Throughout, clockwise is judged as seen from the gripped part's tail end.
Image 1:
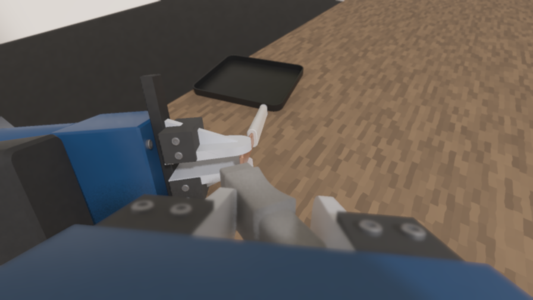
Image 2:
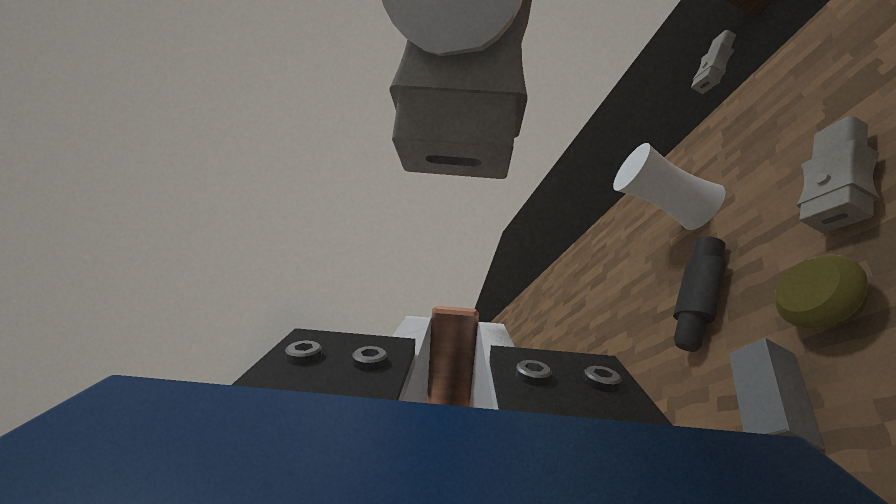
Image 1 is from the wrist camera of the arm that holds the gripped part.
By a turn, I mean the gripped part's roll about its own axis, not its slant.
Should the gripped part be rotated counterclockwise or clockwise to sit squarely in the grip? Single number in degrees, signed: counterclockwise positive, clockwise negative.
-4

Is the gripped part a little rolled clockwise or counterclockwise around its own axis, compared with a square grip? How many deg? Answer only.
Counterclockwise, 4°
